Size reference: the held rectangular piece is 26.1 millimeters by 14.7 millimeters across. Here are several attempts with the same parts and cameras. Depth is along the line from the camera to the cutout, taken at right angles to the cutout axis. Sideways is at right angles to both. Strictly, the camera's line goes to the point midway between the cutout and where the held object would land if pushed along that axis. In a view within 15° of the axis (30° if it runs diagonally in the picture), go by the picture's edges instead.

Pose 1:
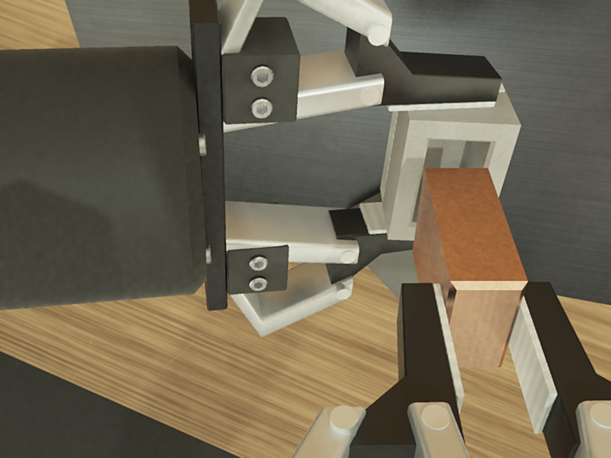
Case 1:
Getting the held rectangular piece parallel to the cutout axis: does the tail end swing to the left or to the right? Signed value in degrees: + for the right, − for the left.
0

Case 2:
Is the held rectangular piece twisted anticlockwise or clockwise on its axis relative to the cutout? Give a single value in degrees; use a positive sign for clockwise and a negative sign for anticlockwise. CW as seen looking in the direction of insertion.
-3

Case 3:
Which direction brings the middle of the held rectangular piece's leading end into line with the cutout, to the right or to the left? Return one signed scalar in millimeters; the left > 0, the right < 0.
-2.0

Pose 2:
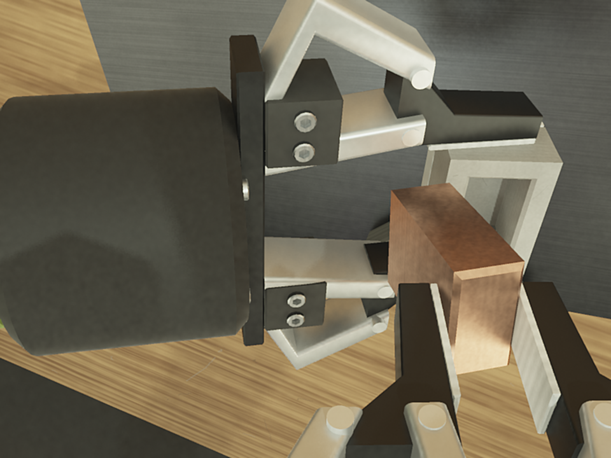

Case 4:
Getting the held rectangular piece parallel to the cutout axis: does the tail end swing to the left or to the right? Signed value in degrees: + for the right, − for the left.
-15

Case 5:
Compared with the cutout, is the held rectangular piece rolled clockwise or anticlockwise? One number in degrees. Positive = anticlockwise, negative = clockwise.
3

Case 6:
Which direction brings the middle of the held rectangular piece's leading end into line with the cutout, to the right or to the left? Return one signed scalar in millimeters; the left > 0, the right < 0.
-18.2

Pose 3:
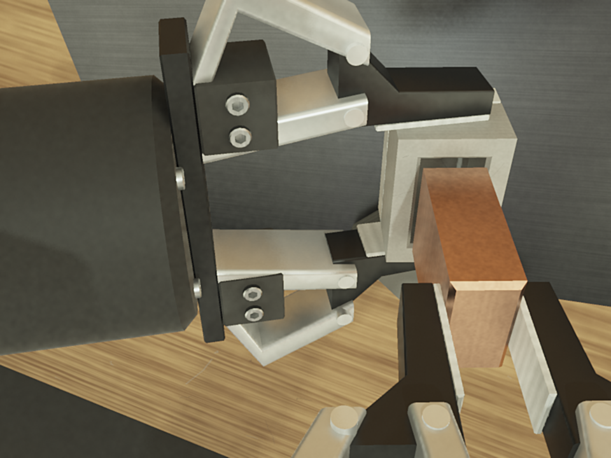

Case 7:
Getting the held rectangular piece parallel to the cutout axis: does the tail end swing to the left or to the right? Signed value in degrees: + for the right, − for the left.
0

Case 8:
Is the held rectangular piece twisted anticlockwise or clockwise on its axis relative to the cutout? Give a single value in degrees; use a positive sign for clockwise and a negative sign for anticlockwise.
0

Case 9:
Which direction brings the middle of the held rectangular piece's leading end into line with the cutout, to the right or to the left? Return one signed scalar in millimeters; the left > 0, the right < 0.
-0.2

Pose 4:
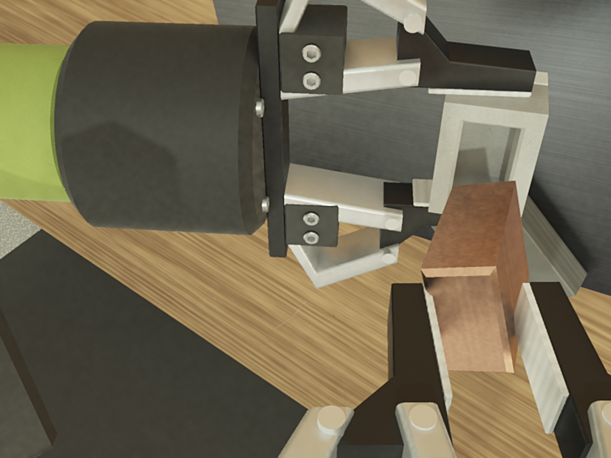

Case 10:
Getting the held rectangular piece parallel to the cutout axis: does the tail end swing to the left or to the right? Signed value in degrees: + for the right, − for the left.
5

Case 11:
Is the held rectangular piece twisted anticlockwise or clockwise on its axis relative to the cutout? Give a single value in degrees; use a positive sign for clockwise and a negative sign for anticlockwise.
-19

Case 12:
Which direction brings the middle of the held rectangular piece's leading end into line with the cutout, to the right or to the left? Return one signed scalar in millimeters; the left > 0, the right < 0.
3.5

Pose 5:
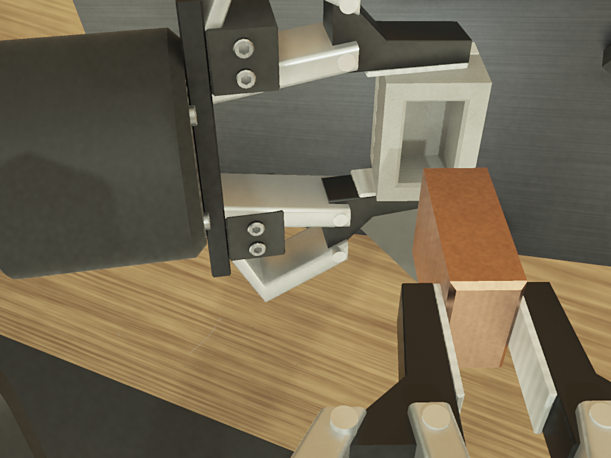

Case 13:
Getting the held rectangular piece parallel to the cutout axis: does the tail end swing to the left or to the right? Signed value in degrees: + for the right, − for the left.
0

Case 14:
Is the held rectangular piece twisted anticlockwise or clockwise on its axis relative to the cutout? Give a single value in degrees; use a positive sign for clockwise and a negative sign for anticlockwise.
0

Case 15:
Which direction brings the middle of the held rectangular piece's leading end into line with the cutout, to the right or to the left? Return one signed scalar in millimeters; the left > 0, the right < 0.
0.0

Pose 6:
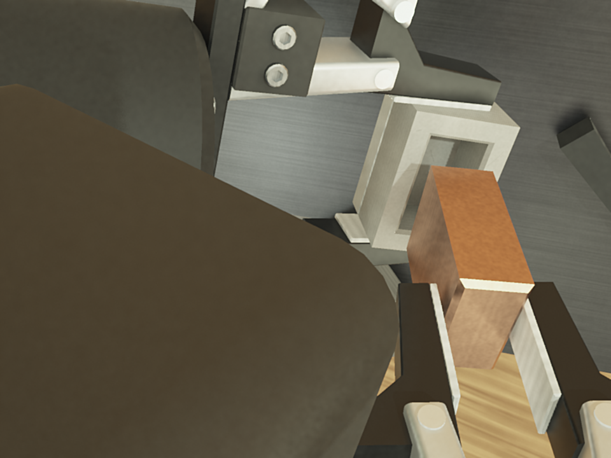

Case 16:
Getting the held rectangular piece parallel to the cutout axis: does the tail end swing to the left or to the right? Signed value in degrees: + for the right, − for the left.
11

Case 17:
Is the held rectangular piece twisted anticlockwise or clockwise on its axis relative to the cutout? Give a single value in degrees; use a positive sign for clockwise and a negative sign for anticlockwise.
-7

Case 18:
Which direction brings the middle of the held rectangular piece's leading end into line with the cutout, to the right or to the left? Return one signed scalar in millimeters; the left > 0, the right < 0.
-1.8

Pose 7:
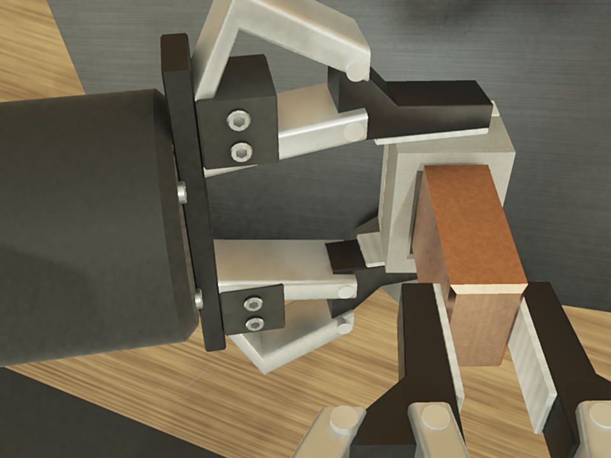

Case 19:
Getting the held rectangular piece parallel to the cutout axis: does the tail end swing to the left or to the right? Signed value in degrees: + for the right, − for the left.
1

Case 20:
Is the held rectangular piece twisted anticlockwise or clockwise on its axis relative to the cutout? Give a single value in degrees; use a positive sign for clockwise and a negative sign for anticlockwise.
0

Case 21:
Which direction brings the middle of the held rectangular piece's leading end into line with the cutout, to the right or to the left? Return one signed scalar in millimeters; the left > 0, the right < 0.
1.1

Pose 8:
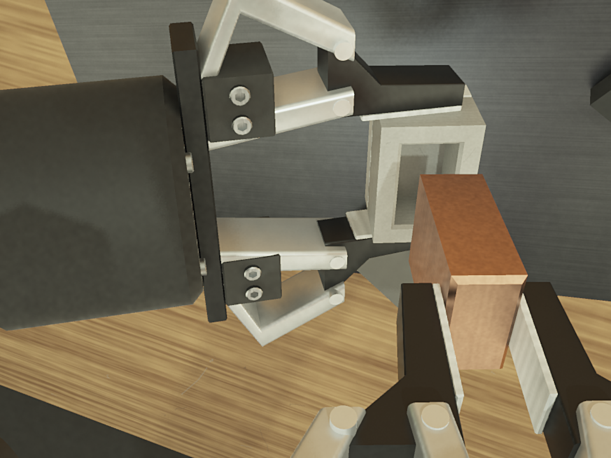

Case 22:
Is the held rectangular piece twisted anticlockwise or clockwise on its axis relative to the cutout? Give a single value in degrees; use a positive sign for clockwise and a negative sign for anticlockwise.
1

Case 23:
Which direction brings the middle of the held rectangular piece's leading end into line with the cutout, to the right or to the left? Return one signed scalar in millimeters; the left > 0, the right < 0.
1.9
